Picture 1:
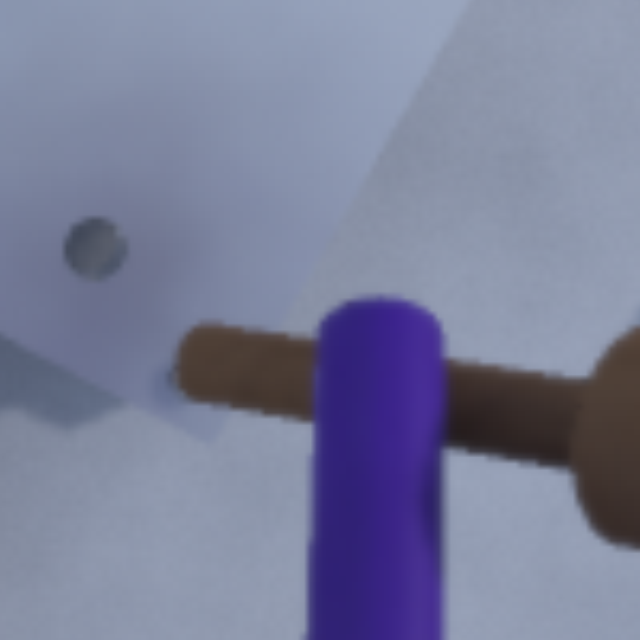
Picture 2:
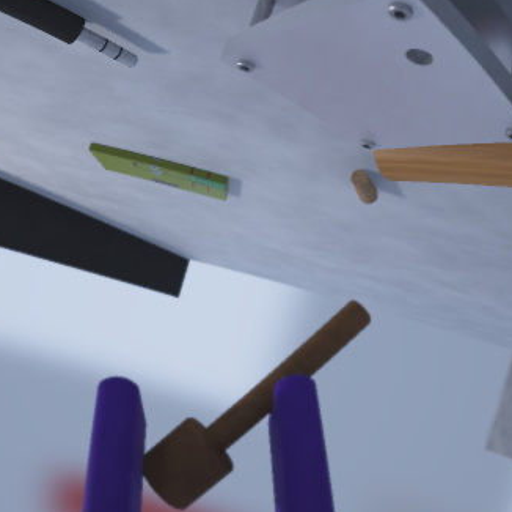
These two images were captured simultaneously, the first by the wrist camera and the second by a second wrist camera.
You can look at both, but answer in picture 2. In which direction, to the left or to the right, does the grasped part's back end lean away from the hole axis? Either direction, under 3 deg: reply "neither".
left
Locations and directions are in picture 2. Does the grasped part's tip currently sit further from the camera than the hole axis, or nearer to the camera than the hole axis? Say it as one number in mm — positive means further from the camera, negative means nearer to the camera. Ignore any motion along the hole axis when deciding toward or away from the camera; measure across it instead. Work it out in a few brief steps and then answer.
Leading end at [362, 309], hole at [419, 57]
Gap along the axis ≈ 59.0 mm
Pushed straight in, it lands at [420, 56]
Its miss has a component of 1.2 px nearer to the camera
Scale that way ≈ 2.33 px/mm
Offset = 1.2 / 2.33 = 0.5 mm
Answer: -0.5
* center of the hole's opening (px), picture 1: [95, 249]
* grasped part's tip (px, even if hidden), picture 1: [199, 361]
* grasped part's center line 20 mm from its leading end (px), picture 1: [398, 395]
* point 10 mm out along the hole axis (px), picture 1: [109, 262]
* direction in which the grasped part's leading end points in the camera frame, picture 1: [-0.74, -0.15, 0.66]
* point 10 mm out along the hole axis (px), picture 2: [412, 93]
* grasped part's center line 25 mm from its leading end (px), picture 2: [268, 394]
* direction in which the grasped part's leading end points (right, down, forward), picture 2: [0.75, -0.66, -0.04]
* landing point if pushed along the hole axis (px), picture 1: [94, 254]
